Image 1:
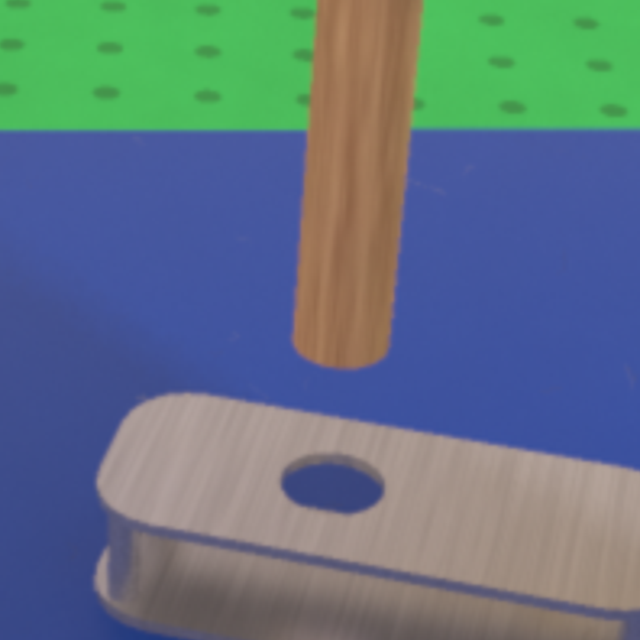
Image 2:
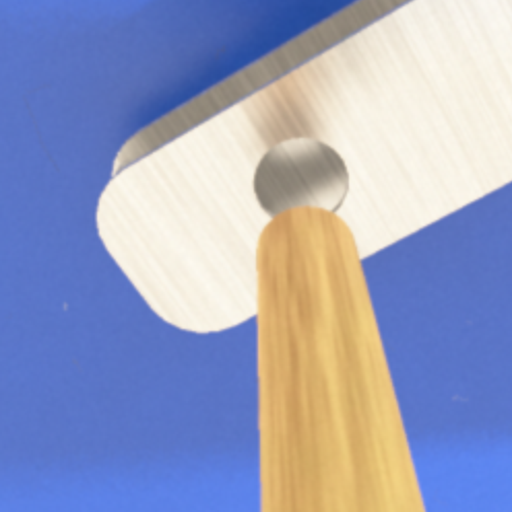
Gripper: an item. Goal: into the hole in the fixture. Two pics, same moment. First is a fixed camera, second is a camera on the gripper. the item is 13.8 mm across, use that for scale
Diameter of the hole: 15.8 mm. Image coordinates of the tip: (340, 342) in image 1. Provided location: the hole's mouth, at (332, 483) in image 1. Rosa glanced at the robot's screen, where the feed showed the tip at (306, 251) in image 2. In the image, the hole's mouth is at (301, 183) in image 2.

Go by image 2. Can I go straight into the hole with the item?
No. Move the item 0.8 mm right. Then slide it straight in.
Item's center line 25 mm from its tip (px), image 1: (354, 187)
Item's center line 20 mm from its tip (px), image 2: (316, 328)
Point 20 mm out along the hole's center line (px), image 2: (309, 236)
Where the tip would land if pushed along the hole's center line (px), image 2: (296, 183)
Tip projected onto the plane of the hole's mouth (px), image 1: (328, 481)
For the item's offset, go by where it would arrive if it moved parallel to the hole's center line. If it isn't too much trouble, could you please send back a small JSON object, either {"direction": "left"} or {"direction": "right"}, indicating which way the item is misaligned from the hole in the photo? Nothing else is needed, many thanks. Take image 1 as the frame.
{"direction": "left"}
